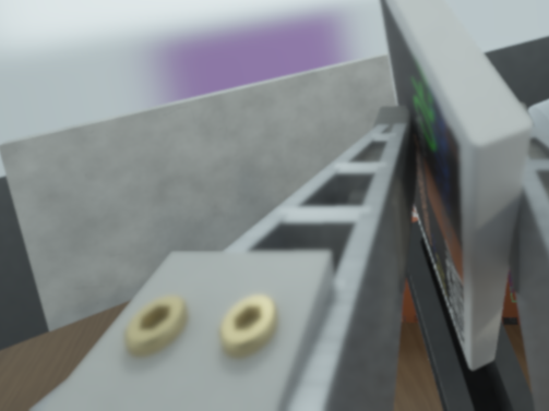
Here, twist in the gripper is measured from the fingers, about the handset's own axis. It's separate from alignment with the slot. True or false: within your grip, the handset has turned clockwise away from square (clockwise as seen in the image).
False

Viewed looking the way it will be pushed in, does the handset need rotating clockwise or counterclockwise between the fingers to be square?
clockwise

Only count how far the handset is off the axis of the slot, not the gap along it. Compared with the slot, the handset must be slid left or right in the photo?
Right

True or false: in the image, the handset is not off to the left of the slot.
False

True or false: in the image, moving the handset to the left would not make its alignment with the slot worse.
False

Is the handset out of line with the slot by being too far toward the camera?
No

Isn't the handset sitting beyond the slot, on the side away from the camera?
Yes

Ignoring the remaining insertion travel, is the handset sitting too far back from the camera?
Yes.
